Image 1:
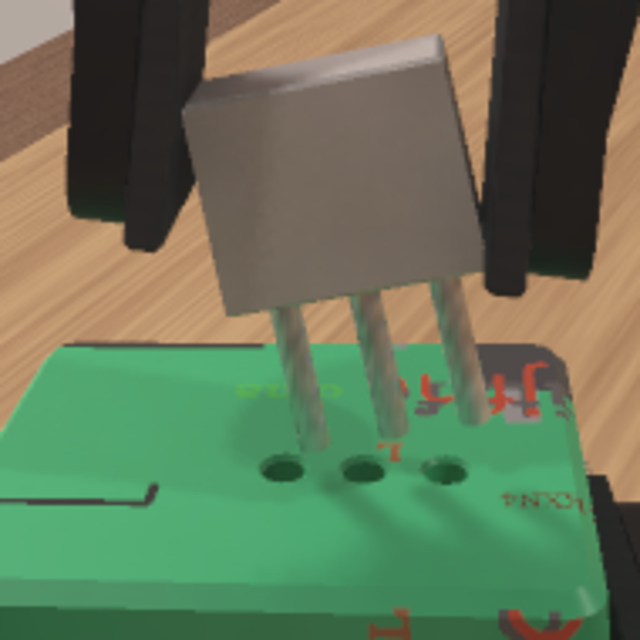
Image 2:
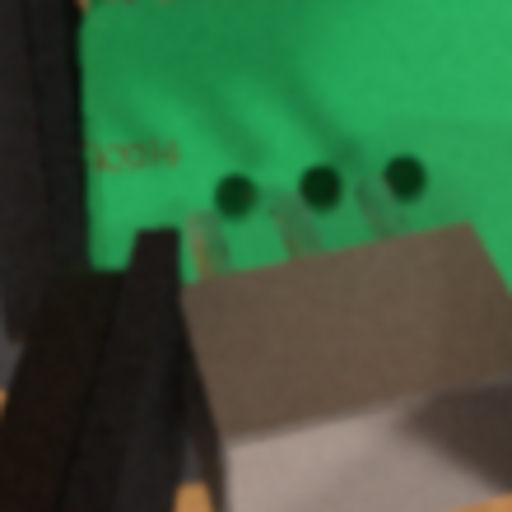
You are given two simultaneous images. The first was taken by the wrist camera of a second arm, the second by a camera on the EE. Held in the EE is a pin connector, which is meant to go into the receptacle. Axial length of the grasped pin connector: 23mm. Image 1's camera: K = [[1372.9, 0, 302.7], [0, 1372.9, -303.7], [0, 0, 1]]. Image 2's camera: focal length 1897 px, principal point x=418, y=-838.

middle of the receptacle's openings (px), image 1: x=364, y=468
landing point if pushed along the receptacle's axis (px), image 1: x=396, y=473
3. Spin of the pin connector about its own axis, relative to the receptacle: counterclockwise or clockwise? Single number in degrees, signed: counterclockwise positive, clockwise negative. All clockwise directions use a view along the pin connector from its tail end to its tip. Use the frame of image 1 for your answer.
0
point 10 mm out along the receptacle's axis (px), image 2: x=331, y=288
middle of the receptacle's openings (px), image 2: x=319, y=188
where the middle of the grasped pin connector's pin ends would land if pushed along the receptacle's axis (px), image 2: x=285, y=184
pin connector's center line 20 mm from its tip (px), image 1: x=324, y=114
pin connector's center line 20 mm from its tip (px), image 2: x=378, y=427
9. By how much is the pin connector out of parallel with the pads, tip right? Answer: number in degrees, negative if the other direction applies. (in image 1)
+17
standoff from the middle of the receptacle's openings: 3 mm
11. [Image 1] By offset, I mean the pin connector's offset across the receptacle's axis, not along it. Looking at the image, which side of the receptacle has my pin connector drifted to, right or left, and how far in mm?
Right, 2 mm
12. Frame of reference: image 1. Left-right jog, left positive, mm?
2 mm
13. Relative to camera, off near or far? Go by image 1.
Near
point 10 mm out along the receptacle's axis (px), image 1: x=357, y=308
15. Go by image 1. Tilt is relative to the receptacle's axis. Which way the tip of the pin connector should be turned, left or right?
It should be turned to the left.
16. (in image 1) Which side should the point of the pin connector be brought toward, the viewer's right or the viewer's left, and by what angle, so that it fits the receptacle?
The viewer's left, 10°
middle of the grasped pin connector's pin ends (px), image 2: x=287, y=208
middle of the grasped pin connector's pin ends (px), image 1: x=394, y=431
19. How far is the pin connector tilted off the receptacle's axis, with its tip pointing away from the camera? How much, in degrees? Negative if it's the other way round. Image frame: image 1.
-1
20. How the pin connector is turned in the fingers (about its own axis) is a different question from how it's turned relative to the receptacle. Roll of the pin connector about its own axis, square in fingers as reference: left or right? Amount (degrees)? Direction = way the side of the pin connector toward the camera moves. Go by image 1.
0°
